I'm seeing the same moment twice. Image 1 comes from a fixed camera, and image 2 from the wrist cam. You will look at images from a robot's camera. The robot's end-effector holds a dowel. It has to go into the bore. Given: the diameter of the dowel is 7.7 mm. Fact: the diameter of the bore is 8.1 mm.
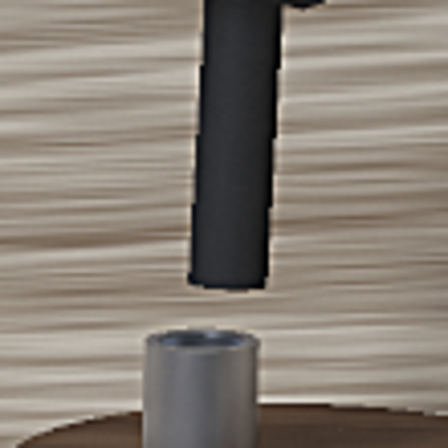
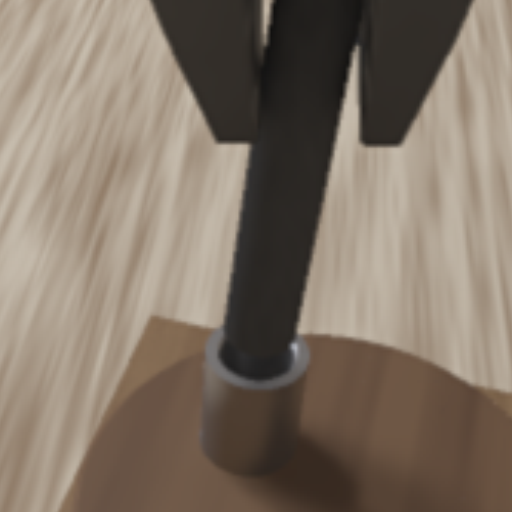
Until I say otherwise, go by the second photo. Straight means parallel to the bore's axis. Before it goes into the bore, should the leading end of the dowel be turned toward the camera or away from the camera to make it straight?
toward

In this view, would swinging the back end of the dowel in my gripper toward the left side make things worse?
No

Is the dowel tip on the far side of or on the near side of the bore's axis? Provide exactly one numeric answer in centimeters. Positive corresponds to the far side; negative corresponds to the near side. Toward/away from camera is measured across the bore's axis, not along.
-0.2

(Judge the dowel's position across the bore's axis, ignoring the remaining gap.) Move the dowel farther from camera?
Yes
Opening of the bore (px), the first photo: [201, 339]
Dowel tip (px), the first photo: [227, 284]
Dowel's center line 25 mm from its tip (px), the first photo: [242, 26]
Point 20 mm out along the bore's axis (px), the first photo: [206, 134]
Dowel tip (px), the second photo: [259, 329]
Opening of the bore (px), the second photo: [257, 352]
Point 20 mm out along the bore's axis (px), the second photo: [273, 202]
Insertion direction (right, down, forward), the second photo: [-0.11, 0.78, 0.61]
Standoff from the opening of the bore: 0.5 cm
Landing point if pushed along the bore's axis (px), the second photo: [256, 367]
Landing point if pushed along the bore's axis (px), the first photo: [226, 340]
